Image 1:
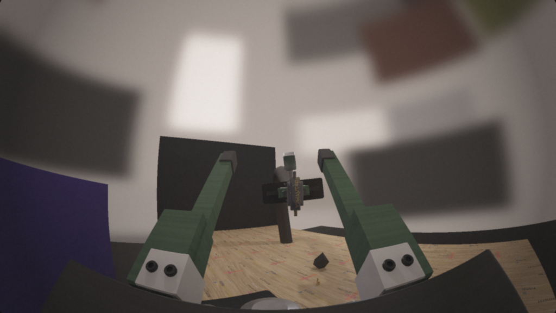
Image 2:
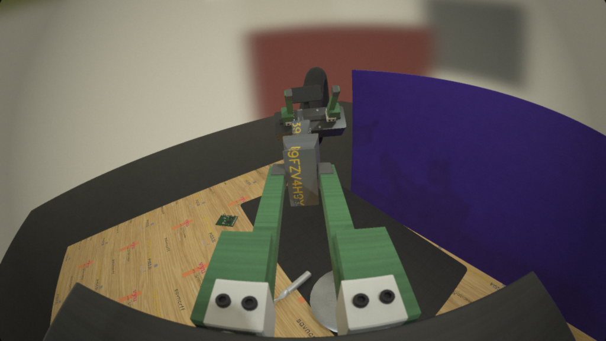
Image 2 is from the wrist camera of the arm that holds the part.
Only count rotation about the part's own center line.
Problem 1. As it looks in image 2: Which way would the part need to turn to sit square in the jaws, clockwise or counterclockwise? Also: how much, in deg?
clockwise, 4 degrees
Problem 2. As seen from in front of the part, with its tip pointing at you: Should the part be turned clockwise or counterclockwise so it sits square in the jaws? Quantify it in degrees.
counterclockwise, 4 degrees
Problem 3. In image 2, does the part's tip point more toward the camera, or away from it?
away
